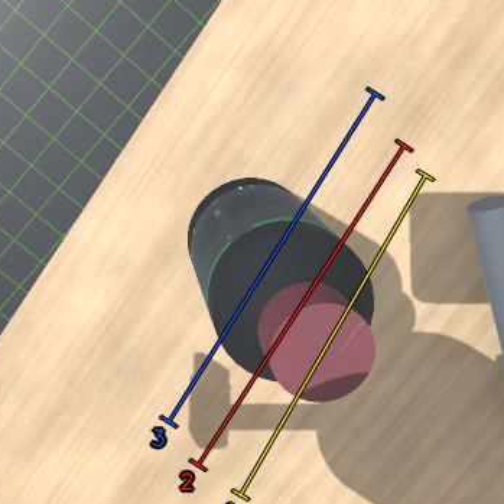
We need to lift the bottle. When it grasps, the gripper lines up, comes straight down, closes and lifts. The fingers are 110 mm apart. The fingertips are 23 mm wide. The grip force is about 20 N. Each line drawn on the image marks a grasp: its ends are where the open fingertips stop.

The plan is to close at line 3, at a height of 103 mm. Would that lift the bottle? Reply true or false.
false
